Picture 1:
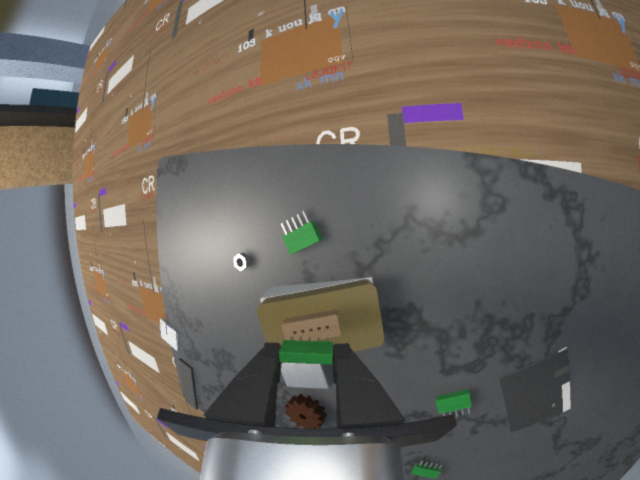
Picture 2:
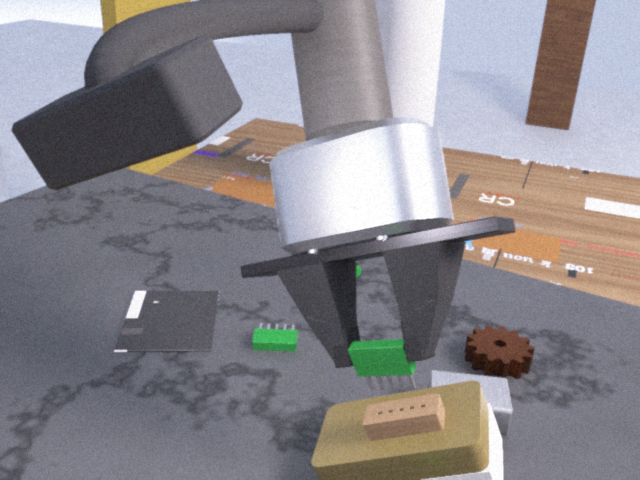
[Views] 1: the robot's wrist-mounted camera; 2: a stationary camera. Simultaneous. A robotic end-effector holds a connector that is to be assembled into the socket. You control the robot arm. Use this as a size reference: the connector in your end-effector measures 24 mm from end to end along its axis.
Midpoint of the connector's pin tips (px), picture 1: [309, 338]
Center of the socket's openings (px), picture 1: [311, 330]
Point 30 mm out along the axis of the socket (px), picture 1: [307, 353]
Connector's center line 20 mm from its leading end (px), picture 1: [306, 354]
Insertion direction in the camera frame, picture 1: [0.02, -0.07, 1.00]
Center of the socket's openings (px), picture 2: [400, 409]
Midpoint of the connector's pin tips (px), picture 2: [393, 388]
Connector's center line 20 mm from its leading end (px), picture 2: [379, 351]
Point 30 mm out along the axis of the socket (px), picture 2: [379, 354]
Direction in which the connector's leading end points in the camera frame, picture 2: [0.33, 0.88, 0.35]
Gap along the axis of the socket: 11.4 mm
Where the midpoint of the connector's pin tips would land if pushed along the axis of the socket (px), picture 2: [401, 409]
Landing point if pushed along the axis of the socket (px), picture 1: [311, 330]
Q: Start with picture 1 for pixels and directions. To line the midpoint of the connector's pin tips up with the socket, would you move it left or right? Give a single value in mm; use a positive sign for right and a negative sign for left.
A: +0.1
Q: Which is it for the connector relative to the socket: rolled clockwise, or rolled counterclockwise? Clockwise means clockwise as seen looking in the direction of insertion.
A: Clockwise
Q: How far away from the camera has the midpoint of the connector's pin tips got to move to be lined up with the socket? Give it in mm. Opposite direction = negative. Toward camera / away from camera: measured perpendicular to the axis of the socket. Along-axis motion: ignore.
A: -0.1
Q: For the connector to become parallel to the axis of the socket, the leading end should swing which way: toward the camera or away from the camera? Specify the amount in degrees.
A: Away, 1°
